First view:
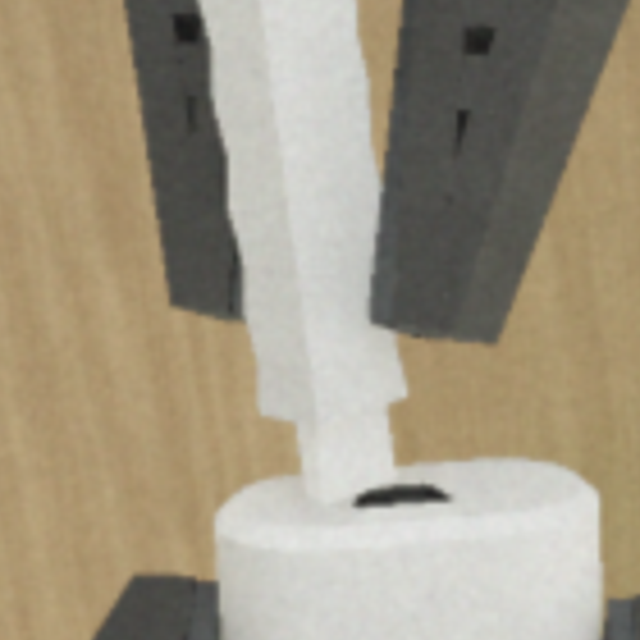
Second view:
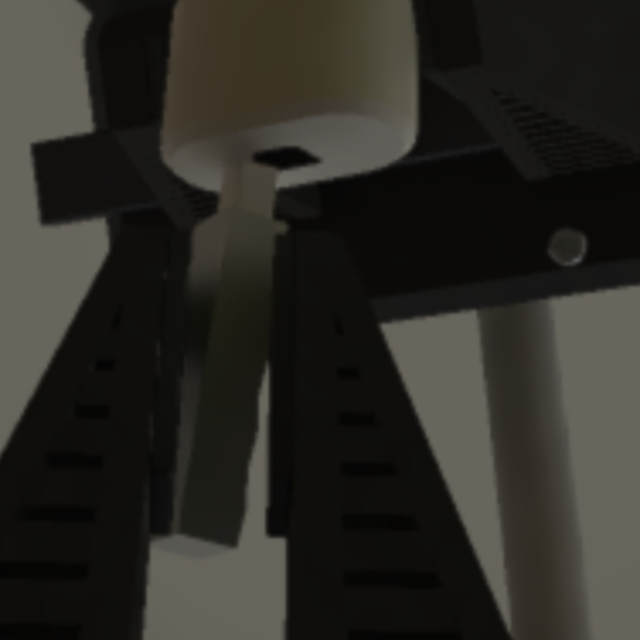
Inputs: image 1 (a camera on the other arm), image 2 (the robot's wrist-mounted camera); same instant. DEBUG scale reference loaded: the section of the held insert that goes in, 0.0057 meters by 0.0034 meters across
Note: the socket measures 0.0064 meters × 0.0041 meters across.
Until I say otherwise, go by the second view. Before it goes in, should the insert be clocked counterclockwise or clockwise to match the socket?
clockwise

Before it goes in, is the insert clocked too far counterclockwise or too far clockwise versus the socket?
counterclockwise

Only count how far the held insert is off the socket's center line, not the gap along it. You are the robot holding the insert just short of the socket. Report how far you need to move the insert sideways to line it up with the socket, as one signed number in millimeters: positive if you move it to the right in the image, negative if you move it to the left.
+3.0 mm

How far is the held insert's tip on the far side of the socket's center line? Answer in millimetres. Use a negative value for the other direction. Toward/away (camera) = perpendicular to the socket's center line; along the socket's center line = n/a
1.7

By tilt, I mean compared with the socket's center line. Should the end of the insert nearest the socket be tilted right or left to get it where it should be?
left
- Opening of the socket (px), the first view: [400, 495]
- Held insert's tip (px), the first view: [345, 488]
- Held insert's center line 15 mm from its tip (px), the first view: [312, 249]
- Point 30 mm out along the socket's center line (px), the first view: [383, 3]
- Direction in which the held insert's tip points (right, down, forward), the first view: [0.10, 0.96, 0.28]
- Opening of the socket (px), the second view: [282, 159]
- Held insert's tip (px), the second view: [248, 173]
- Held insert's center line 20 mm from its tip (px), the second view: [214, 384]
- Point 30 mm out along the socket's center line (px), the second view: [265, 488]
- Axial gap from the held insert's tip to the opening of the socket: 0.8 mm
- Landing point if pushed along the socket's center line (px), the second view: [249, 165]
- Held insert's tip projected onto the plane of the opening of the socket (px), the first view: [345, 499]
